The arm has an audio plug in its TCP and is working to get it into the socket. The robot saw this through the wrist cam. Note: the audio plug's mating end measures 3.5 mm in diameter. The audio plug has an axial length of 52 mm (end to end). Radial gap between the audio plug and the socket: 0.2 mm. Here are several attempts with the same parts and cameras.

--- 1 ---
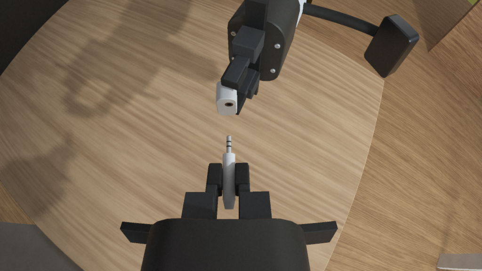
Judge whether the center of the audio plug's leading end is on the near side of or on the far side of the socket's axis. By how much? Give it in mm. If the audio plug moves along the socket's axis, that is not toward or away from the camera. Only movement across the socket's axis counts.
0 mm

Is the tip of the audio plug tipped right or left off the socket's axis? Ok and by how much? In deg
0°

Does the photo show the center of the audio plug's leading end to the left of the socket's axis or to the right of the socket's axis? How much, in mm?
0 mm
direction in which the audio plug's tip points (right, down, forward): [-0.02, -0.94, 0.35]

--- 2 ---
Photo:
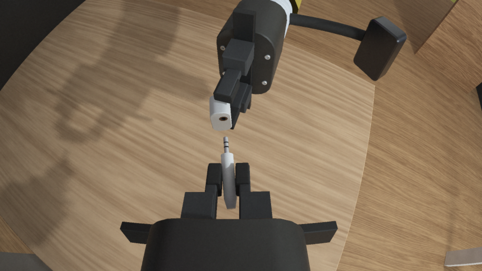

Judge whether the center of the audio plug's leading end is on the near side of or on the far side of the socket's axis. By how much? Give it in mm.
far side, 1 mm

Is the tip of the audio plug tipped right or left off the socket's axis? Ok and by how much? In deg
0°

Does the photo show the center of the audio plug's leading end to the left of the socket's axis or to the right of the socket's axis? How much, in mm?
right, 1 mm
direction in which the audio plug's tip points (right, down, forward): [-0.09, -0.90, 0.43]

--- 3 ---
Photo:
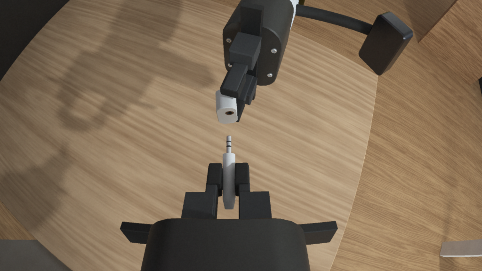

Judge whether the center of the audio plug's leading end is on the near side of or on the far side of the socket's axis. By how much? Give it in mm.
near side, 2 mm

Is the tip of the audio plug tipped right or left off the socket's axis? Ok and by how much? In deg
right, 4°

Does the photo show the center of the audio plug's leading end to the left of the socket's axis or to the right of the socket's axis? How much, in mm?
left, 2 mm
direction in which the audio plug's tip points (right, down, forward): [-0.02, -0.94, 0.35]

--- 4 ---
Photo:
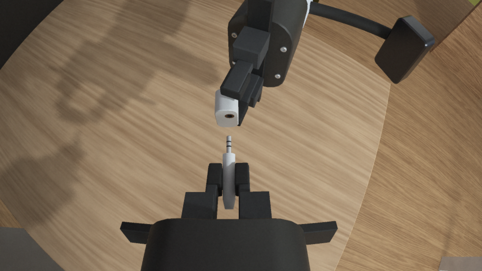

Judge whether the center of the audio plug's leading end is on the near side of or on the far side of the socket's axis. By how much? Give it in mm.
far side, 15 mm

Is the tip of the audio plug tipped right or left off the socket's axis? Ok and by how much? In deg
0°

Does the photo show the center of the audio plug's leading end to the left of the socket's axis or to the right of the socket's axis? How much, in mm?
0 mm
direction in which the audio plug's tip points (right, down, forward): [-0.02, -0.94, 0.35]

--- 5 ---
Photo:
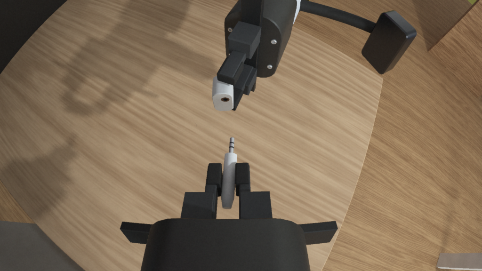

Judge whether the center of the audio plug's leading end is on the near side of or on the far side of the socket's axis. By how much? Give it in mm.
far side, 5 mm

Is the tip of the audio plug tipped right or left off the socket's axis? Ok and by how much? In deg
right, 4°

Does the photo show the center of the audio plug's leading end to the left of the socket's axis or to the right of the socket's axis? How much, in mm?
right, 5 mm
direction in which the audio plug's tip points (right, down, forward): [0.05, -0.87, 0.49]

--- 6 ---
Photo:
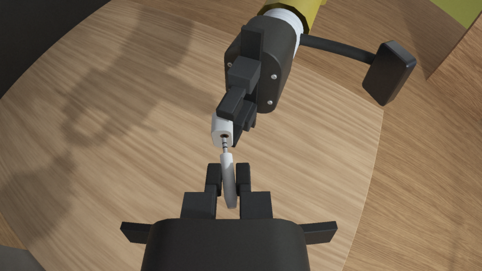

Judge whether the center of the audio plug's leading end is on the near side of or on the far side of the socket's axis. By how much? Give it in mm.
near side, 2 mm

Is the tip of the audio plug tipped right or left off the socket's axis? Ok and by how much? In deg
left, 7°

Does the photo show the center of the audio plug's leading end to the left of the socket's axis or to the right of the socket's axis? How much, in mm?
0 mm
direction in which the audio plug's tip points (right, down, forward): [-0.13, -0.87, 0.48]

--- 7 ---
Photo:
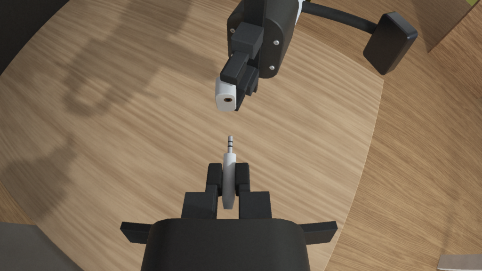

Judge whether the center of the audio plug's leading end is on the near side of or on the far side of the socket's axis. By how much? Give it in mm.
far side, 2 mm

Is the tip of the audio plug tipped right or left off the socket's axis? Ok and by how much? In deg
right, 2°

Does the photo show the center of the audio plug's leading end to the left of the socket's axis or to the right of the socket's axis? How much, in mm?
right, 2 mm
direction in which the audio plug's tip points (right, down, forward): [0.02, -0.93, 0.36]
